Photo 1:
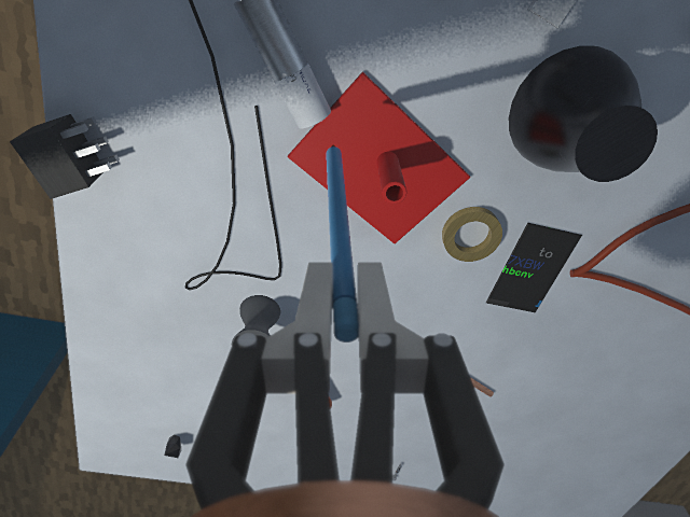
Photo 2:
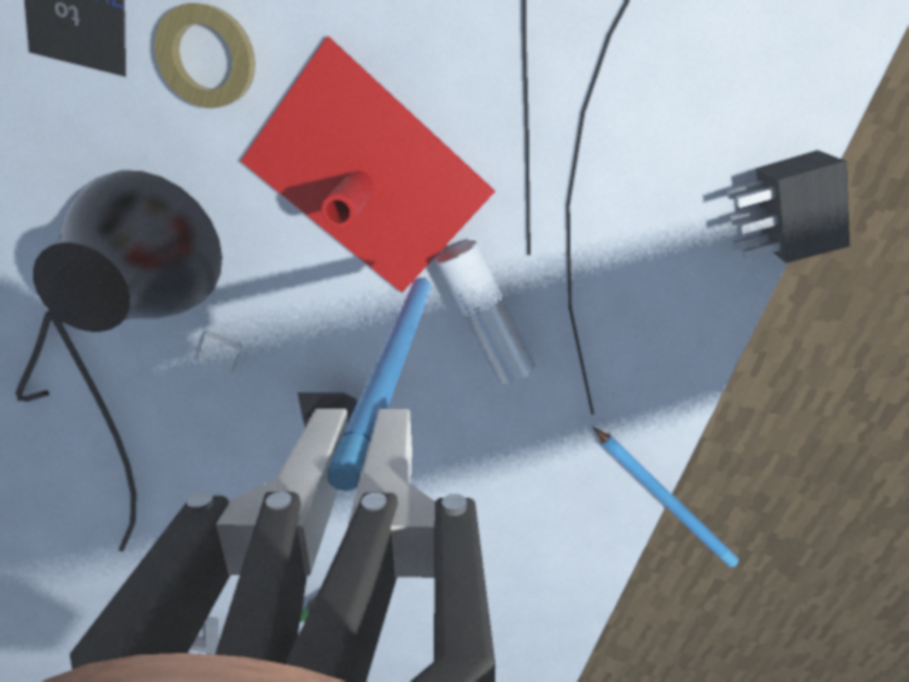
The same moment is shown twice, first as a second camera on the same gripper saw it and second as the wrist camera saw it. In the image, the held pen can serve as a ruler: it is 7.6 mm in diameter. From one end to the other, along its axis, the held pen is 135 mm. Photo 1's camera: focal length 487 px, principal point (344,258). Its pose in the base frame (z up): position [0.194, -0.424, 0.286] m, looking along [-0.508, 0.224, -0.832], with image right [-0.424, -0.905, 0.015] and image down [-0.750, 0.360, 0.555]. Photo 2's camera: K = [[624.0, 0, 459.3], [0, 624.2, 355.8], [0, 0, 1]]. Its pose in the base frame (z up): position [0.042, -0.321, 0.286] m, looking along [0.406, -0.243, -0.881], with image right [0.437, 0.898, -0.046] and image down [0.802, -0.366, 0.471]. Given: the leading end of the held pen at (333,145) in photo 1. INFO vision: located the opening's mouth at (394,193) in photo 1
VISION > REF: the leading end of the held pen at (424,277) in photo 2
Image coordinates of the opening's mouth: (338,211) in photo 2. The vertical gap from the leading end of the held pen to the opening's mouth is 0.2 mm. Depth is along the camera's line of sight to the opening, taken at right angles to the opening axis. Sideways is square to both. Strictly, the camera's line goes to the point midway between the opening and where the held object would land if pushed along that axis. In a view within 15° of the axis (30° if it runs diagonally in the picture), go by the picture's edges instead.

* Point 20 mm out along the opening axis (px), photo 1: (398,210)
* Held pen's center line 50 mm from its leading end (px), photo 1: (336,192)
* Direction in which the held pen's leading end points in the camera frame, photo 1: [-0.05, -0.59, 0.81]
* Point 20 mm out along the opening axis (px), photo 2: (326,226)
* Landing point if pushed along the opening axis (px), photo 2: (425,277)
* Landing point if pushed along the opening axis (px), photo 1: (333,145)

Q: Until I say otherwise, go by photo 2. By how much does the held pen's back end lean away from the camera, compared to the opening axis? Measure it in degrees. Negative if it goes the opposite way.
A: -1

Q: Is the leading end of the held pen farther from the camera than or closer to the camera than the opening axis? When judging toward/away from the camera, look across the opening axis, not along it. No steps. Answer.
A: Farther

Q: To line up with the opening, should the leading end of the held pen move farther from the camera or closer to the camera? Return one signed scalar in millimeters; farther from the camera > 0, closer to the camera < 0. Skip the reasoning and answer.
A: -8

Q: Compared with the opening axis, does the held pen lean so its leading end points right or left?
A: Right
